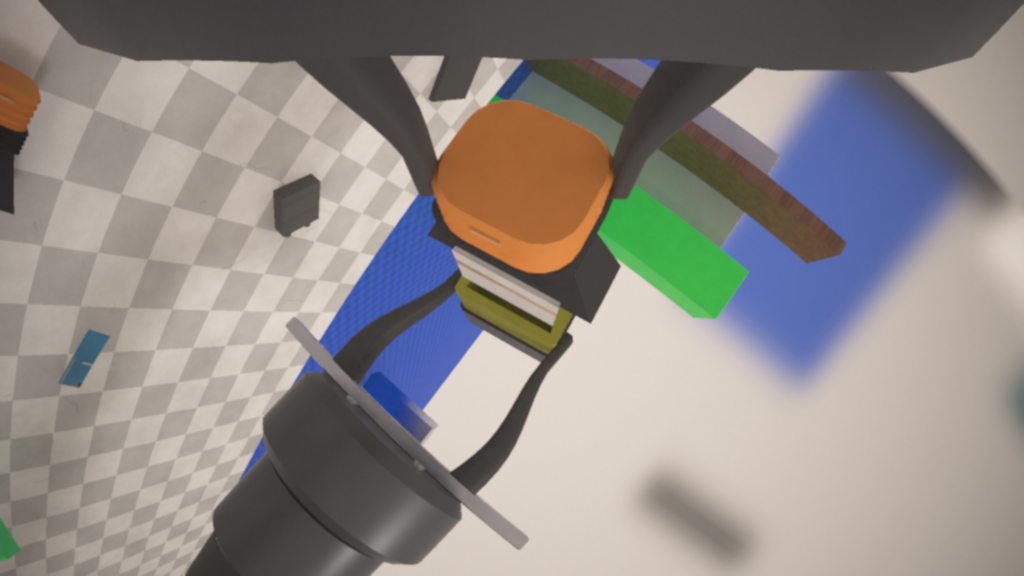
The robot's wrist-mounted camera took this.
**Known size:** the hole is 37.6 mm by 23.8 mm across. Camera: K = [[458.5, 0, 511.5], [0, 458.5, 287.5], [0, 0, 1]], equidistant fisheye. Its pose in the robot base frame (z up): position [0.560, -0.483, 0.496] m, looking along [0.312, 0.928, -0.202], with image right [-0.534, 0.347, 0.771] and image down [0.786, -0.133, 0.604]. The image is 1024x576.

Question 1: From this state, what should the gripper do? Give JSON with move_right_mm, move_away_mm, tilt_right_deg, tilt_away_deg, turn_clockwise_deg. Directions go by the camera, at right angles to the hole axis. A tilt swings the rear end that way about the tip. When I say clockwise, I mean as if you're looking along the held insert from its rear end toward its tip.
{"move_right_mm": 0.1, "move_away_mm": -0.2, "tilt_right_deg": 0, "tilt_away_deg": 0, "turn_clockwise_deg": 0}
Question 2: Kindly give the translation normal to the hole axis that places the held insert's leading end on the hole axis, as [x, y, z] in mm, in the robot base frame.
[0.1, -0.1, 0.2]
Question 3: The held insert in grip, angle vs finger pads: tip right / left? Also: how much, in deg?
0 degrees
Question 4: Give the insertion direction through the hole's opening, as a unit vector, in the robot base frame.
[0.50, 0.87, -0.02]
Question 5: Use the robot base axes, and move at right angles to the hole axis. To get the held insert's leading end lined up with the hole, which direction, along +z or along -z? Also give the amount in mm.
0.2 mm +z
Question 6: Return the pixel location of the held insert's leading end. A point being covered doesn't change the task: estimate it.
(523, 274)
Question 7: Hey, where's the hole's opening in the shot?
(523, 283)
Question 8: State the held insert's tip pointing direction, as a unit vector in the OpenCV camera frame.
[0.02, 0.26, 0.96]
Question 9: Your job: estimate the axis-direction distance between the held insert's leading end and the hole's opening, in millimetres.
11.2
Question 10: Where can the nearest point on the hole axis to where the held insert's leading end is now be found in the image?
(523, 275)
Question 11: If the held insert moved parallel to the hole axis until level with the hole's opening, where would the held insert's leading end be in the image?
(522, 283)
